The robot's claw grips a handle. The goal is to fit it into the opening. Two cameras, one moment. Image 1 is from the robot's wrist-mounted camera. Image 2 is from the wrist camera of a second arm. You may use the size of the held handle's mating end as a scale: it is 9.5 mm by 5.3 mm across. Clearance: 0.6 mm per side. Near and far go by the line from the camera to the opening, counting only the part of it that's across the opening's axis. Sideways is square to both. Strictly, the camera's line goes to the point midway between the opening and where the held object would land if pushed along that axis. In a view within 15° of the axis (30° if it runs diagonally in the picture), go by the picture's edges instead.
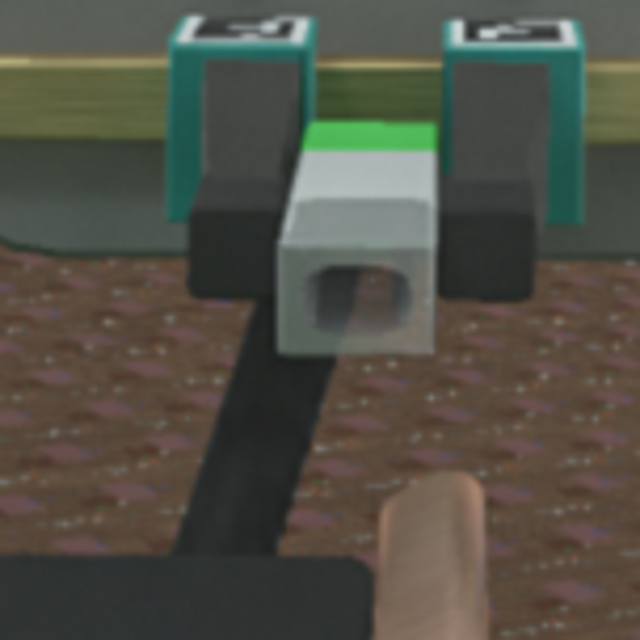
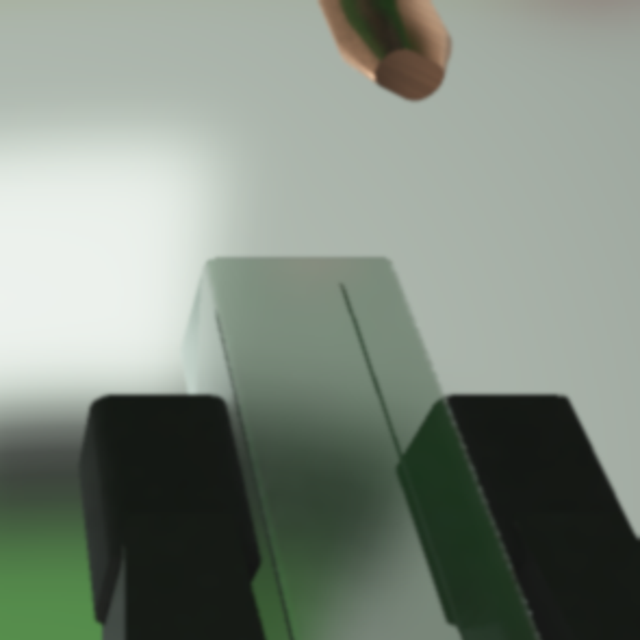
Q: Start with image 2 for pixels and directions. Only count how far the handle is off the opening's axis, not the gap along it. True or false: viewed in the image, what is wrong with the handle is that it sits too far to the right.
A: True

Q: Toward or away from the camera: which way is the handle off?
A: Toward the camera

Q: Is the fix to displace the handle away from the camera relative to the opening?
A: Yes

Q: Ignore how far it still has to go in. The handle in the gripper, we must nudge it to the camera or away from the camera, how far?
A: Away from the camera, 8 mm.
